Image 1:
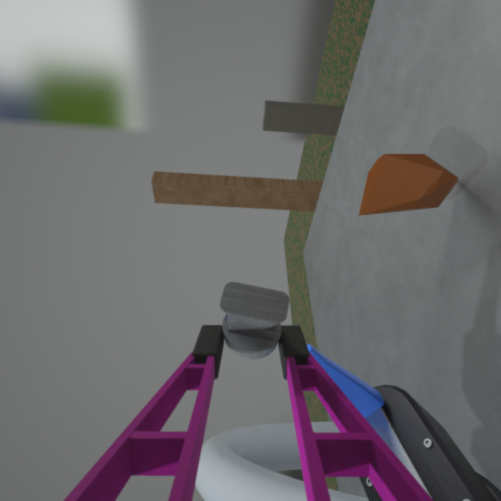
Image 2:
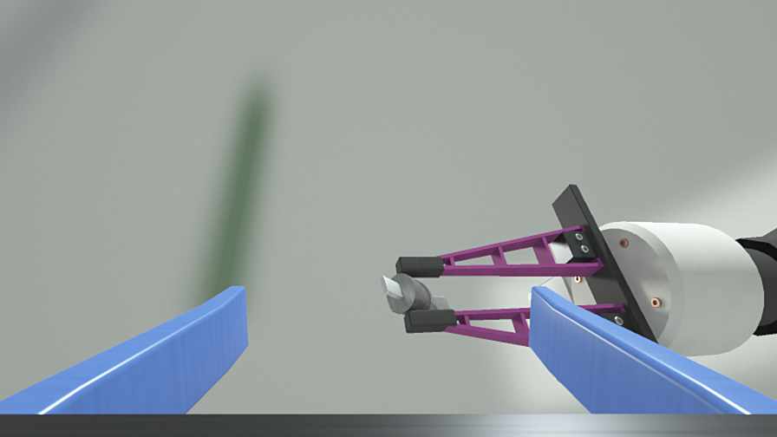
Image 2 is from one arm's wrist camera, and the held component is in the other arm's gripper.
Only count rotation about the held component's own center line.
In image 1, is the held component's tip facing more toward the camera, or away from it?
away
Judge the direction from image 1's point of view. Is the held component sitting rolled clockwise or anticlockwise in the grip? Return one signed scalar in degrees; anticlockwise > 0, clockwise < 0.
-11
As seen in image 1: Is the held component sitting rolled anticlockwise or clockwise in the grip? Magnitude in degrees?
clockwise, 11°
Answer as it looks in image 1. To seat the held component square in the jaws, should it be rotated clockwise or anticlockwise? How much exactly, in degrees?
anticlockwise, 11°
